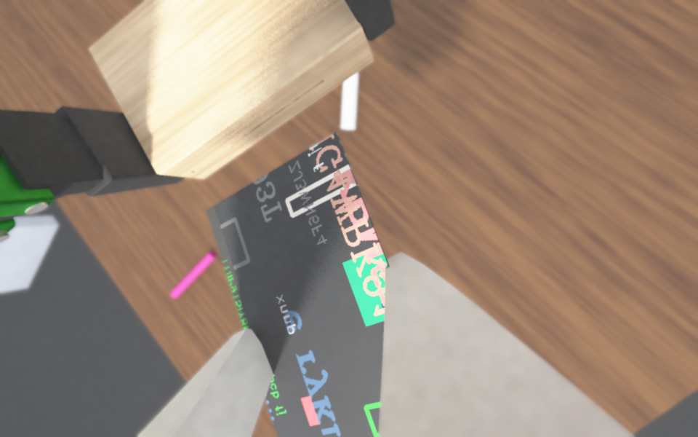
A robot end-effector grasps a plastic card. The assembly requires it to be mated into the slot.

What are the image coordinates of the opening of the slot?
(255, 128)

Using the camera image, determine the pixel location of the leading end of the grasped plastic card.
(265, 174)

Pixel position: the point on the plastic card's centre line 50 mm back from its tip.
(321, 333)

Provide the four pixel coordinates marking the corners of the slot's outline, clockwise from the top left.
(191, 171), (321, 80), (323, 82), (195, 172)

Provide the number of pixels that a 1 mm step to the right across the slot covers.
3.0

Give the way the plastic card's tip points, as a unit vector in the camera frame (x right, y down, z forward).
[-0.35, -0.92, 0.17]

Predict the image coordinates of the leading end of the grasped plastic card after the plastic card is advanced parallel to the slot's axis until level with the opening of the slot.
(237, 126)

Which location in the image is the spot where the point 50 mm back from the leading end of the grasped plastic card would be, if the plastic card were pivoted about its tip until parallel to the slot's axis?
(347, 318)

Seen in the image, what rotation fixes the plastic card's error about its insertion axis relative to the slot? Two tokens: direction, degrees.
clockwise 13

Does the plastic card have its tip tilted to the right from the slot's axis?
yes

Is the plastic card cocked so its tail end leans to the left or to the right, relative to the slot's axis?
left

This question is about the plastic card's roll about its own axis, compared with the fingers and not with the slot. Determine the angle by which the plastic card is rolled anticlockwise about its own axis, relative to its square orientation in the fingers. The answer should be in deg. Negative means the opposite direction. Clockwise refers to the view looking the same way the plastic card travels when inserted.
13

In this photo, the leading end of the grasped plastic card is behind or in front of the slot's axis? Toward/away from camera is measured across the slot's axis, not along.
in front

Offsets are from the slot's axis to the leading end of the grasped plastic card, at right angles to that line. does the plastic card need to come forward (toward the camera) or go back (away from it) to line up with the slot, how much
back, 7.8 mm

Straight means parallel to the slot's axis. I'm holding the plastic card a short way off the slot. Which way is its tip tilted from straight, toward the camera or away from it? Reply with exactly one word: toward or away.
away

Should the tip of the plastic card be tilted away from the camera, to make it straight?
No
